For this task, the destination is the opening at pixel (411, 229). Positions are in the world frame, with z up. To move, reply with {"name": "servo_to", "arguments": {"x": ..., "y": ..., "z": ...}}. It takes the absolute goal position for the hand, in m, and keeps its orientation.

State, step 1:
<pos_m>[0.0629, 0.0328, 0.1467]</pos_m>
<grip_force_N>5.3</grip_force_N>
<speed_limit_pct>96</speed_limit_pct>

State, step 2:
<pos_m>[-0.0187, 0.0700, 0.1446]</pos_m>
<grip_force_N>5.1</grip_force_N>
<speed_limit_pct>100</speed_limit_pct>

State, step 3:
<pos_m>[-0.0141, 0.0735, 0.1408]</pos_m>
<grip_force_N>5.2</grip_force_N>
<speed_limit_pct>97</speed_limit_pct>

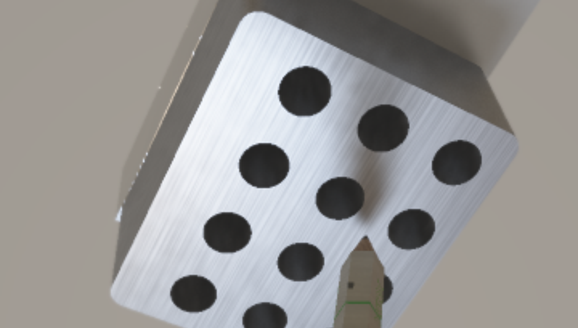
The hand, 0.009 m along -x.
{"name": "servo_to", "arguments": {"x": -0.0231, "y": 0.0735, "z": 0.1408}}
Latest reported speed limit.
97%
